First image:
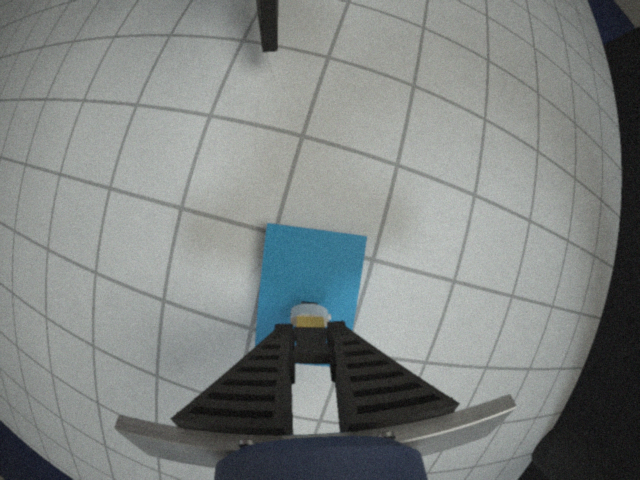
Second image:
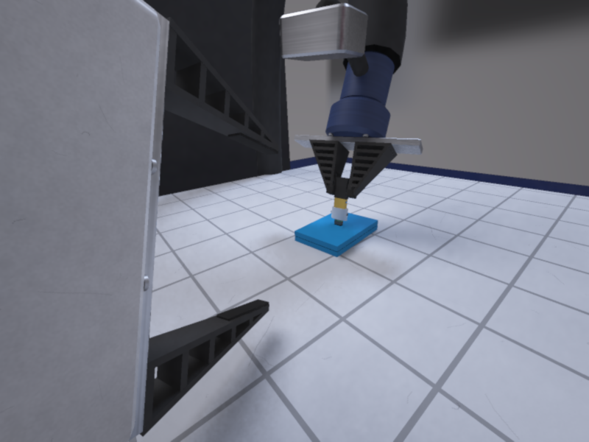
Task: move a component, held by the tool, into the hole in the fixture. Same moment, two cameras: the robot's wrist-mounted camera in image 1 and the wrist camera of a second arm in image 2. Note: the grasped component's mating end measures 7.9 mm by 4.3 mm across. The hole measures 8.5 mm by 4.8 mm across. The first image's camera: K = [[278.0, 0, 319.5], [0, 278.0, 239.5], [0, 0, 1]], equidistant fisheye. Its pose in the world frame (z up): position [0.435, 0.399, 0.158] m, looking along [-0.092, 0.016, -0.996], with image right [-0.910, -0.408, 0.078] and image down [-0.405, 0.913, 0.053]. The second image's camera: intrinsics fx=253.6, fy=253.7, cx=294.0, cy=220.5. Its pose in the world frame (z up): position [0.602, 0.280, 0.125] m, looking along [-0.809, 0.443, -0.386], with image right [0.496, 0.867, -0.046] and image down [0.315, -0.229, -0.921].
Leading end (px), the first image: [309, 306]
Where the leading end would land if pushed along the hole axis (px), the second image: [338, 224]
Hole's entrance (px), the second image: [338, 224]
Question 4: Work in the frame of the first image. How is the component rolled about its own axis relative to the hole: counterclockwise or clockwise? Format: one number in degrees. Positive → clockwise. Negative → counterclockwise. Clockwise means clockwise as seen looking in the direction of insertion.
-4.0
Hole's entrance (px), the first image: [308, 306]
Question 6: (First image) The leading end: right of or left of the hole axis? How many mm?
Right, 0.2 mm
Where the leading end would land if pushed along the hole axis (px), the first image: [309, 306]
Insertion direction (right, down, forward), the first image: [-0.08, -0.05, 1.00]
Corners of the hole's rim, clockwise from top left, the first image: [301, 300], [317, 302], [316, 311], [300, 309]
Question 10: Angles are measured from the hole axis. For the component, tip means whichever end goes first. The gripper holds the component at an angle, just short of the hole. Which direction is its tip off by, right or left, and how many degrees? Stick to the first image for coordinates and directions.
Right, 2.0 degrees
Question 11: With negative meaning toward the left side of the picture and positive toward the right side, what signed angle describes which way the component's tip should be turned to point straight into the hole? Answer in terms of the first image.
-2.0°
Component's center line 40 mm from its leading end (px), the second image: [342, 185]
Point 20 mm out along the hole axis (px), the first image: [310, 318]
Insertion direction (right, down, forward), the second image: [0.05, 0.92, 0.39]
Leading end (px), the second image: [338, 224]
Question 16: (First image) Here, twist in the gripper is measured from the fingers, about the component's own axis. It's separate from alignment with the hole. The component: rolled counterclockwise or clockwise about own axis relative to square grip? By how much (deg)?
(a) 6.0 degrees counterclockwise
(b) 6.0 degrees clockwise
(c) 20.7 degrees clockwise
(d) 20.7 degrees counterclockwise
b
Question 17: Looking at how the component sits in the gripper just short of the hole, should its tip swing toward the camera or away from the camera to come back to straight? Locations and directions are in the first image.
Its tip should swing 6.9° away from the camera.
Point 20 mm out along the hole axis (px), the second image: [338, 206]
